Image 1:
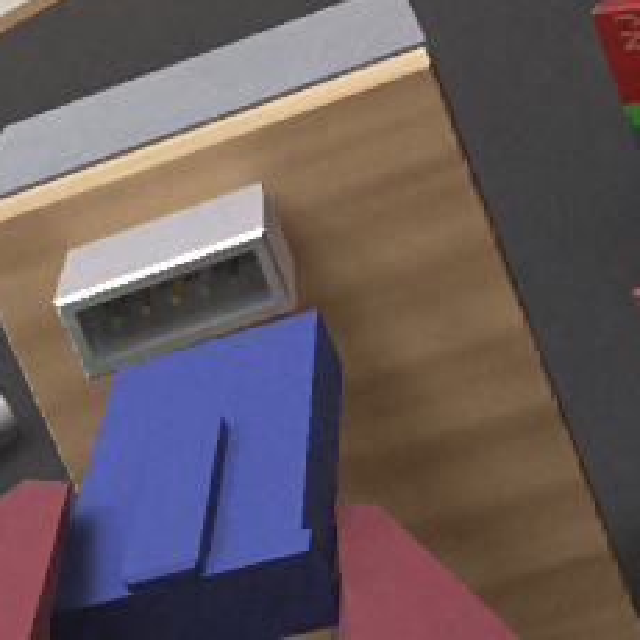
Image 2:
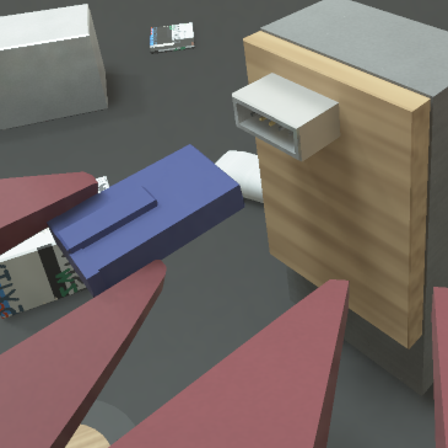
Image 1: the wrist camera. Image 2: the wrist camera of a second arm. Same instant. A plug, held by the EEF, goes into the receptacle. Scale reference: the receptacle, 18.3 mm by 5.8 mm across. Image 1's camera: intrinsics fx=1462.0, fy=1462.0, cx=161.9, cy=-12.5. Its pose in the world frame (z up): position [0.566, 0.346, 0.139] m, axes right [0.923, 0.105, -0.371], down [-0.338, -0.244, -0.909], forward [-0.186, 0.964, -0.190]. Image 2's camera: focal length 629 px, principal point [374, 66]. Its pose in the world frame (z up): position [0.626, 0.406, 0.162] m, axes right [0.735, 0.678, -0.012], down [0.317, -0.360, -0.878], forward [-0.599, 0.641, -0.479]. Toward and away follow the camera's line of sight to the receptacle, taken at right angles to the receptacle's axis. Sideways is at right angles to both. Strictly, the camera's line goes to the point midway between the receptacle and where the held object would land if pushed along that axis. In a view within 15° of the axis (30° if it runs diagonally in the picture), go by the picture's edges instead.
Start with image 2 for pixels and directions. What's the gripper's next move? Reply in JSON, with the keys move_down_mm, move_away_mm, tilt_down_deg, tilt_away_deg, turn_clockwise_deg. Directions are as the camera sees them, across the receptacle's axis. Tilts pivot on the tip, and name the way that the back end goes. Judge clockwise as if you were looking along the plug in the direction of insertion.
{"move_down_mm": -3.2, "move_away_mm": 5.3, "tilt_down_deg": 1, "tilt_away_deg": -8, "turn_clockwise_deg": 1}

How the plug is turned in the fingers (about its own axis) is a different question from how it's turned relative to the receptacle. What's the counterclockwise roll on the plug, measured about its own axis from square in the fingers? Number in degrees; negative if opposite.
26
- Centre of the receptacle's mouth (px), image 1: [174, 307]
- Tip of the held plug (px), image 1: [228, 364]
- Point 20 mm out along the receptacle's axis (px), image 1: [162, 415]
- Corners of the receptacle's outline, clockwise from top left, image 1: [73, 312], [253, 249], [275, 303], [96, 364]
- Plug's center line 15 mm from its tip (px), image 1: [208, 484]
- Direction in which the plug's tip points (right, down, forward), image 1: [0.14, -0.34, 0.93]
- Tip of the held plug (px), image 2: [217, 173]
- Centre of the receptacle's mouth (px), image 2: [264, 127]
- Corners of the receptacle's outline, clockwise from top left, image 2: [235, 102], [293, 131], [295, 154], [238, 123]
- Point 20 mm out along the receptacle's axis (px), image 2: [187, 172]
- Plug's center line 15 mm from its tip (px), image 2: [145, 215]
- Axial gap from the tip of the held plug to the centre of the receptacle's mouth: 17.2 mm
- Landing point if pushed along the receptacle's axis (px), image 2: [283, 133]
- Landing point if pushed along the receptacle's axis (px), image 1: [230, 277]

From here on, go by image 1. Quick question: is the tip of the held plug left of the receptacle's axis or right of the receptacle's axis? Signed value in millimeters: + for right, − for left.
5.1
